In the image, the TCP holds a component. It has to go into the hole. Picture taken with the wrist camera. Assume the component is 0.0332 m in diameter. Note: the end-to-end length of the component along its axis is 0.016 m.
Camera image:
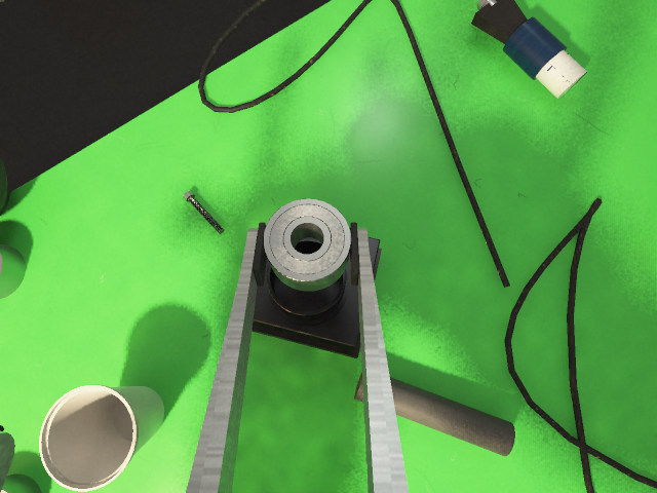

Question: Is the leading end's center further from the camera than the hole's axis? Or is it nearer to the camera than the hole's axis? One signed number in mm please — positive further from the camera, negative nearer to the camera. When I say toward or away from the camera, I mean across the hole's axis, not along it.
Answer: 3.6
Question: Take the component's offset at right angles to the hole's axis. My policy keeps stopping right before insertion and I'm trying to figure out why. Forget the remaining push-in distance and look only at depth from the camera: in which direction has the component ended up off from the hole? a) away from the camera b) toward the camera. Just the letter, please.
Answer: a
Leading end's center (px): (309, 251)
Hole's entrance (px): (306, 275)
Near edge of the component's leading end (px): (316, 290)
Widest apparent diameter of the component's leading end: 80 px
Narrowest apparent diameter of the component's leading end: 75 px
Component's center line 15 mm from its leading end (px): (307, 239)
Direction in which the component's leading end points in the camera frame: [0.00, 0.33, 0.94]
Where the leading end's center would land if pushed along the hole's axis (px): (311, 266)
